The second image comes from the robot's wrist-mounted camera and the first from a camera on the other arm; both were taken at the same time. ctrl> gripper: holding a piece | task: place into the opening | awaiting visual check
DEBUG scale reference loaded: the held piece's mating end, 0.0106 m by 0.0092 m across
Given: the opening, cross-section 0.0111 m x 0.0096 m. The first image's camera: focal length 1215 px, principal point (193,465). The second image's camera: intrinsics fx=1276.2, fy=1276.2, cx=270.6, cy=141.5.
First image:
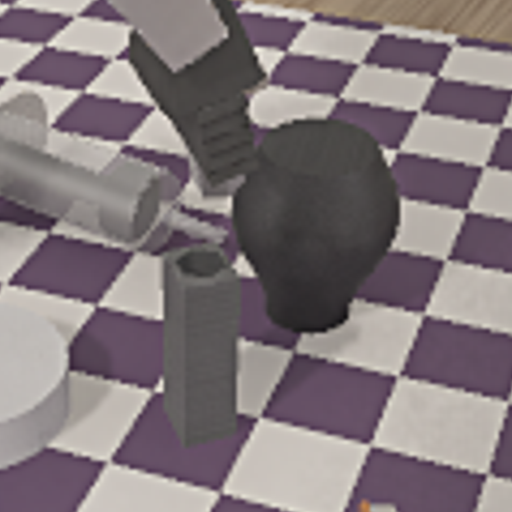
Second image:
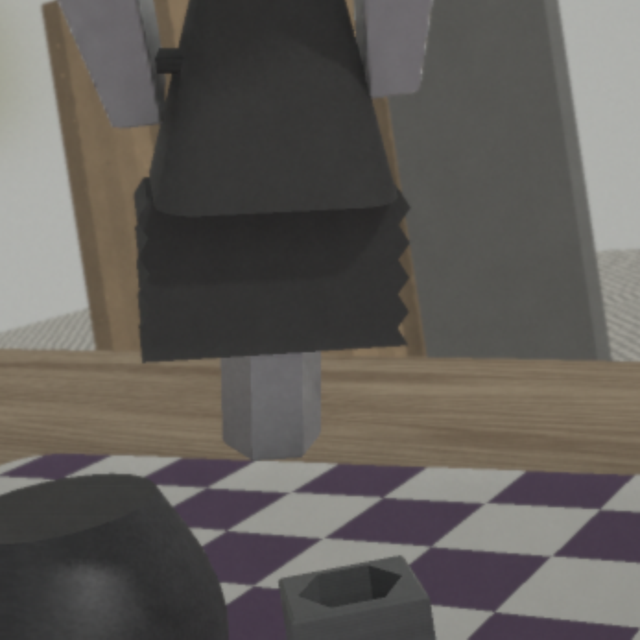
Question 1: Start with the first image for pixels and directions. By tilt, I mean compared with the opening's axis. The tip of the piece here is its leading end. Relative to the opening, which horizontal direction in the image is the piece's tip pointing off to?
Right

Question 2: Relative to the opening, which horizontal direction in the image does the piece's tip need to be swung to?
Left

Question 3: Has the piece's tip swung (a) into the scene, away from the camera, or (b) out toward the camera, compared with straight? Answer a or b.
a

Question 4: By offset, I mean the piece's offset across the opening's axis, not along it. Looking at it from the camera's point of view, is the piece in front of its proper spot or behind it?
behind

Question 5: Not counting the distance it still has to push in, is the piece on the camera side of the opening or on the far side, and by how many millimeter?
On the far side, 7 mm.

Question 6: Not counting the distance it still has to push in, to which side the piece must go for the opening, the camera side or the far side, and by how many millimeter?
To the camera side, 7 mm.

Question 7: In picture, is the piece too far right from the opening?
Yes

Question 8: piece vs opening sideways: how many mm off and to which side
4 mm, right
